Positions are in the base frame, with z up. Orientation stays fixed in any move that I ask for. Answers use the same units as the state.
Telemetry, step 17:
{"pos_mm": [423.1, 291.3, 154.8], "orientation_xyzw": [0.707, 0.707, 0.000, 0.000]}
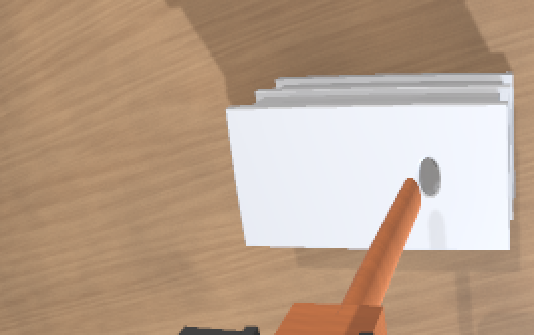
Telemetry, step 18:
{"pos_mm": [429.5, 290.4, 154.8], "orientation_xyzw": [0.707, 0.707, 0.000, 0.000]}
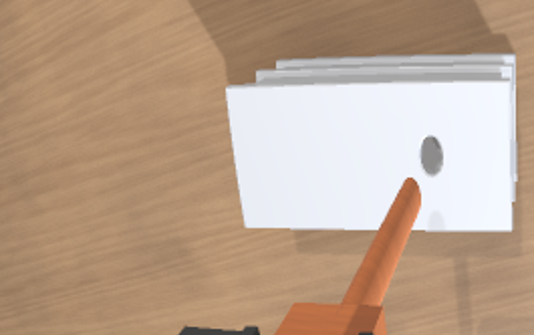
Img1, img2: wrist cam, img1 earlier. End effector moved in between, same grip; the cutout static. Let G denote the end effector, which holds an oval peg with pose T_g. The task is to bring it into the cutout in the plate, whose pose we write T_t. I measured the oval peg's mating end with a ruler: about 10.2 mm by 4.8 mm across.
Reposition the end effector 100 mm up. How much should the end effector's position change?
[0.0, 0.0, 100.0]
